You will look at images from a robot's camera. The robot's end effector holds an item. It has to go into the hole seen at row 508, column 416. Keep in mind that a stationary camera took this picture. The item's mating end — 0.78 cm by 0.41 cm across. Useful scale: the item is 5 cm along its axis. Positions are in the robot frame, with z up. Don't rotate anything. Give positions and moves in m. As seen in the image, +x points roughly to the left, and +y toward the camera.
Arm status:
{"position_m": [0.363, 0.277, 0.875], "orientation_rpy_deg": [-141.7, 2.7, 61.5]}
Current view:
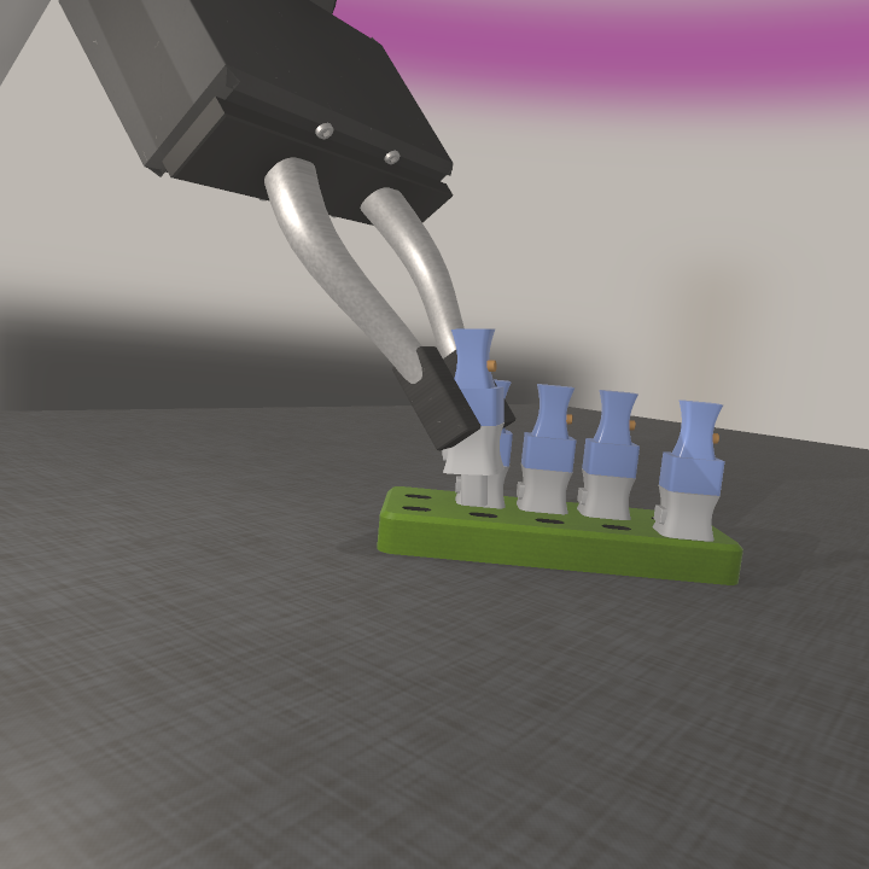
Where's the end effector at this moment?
[0.363, 0.277, 0.875]
